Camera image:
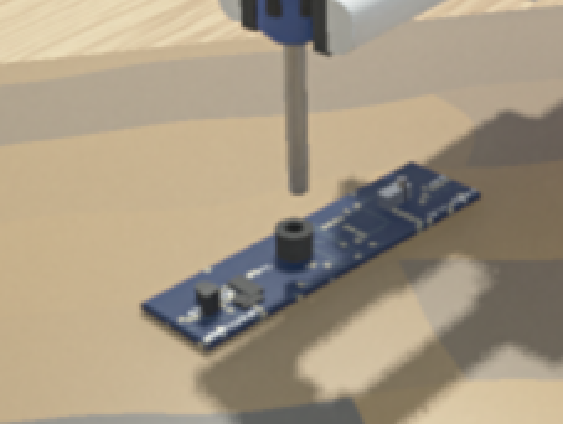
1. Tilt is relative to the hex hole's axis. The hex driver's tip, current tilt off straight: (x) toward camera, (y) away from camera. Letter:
y
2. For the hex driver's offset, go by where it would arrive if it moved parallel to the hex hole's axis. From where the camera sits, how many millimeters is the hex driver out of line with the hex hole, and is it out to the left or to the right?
1.6 mm, to the right
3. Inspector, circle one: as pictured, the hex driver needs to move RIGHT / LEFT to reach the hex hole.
Left
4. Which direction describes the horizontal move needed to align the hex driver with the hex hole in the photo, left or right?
Left
